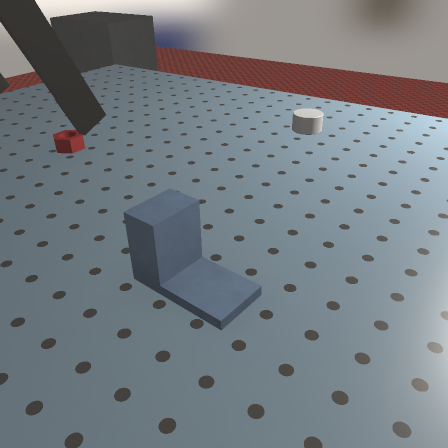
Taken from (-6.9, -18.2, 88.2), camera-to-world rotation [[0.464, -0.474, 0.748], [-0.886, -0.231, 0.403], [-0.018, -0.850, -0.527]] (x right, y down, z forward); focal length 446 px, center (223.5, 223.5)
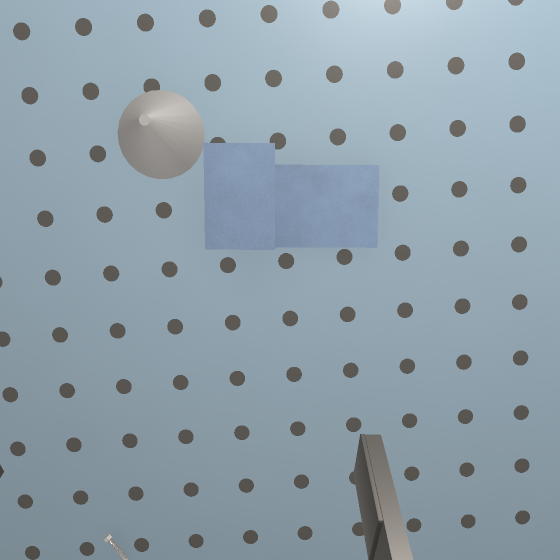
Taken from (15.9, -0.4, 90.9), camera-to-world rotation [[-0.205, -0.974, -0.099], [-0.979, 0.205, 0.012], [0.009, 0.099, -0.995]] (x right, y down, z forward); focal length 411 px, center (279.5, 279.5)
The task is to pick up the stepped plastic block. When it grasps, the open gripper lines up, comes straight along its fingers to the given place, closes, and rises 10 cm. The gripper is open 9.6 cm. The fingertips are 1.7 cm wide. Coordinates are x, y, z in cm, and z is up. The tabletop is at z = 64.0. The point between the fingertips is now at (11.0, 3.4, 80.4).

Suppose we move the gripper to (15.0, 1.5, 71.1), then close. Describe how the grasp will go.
The fingers miss it, and close on air.

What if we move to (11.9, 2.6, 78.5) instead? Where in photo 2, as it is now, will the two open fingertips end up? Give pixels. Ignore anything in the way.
(55, 386) and (364, 388)

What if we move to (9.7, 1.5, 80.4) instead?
(76, 481) and (434, 483)

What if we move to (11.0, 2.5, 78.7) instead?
(62, 416) and (375, 418)

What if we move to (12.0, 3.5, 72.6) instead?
(105, 341) and (317, 342)

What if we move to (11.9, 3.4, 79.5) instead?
(7, 402) and (343, 405)

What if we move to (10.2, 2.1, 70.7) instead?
(155, 361) and (346, 363)

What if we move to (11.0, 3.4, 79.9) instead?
(7, 442) and (352, 444)
